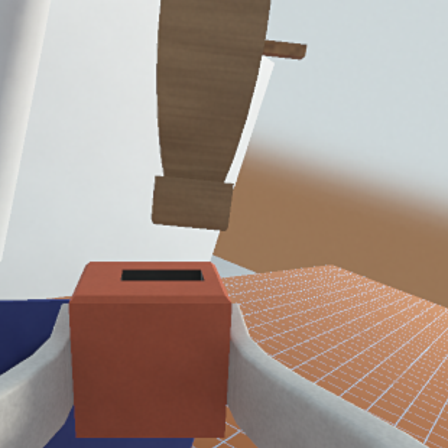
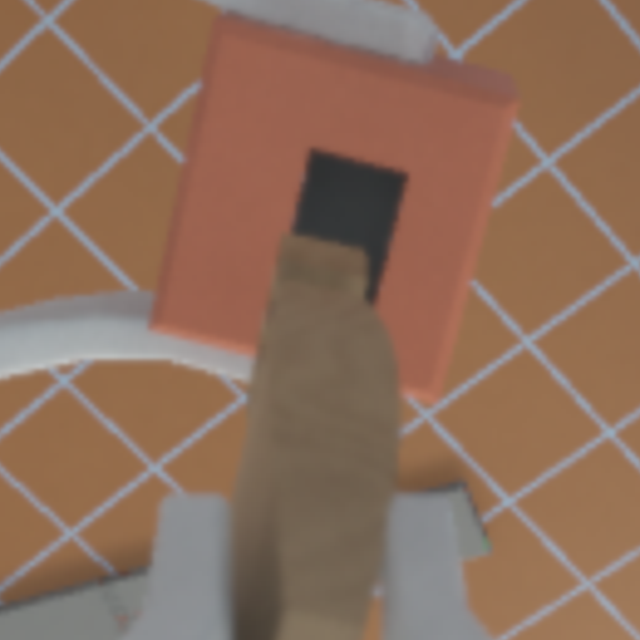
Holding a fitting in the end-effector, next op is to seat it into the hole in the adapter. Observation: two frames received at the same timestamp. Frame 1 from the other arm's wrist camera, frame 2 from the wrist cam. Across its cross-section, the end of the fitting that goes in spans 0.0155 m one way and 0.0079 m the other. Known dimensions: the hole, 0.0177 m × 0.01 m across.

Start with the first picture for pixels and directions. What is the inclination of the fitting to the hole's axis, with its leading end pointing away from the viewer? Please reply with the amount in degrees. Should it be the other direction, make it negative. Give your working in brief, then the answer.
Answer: If it were straight, the fitting would be seen about 80° from end-on
It's seen about 86° from end-on
Its back end leans 86 - 80 = 6° away from the viewer, so its leading end points toward the viewer
Answer: -6
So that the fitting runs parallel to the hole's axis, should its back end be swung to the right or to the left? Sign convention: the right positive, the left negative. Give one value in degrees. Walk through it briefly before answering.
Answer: Leading end at (187, 226)
30 mm back along its center line: (205, 68)
If it were straight, that would be at (191, 65)
The difference has a component of 14.7 px to the right
At about 5.26 px/mm, that's 14.7 / 5.26 = 2.8 mm
Its back end leans asin(2.8 / 30) = 5° that way, so its leading end points to the left
Answer: -5
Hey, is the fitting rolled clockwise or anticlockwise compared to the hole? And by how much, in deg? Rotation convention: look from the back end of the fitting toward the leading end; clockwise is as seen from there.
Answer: 1° anticlockwise
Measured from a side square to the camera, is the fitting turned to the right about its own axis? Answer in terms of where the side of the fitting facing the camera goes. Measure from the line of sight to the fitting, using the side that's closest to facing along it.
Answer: yes
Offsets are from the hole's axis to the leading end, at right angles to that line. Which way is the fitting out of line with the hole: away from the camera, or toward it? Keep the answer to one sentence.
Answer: It is out of line toward the camera.
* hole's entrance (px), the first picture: (162, 275)
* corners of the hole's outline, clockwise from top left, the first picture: (122, 269), (200, 269), (204, 281), (120, 281)
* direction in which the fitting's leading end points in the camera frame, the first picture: [-0.10, 0.95, 0.28]
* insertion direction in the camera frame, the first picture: [0.00, 0.93, 0.37]
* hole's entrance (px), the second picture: (338, 248)
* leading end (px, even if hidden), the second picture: (305, 317)
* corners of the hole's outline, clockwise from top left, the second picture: (309, 146), (409, 172), (365, 346), (268, 321)
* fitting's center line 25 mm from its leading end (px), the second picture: (305, 411)
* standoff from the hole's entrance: 10.8 mm
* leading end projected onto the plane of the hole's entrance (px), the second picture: (312, 296)
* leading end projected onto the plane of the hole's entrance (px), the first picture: (186, 276)
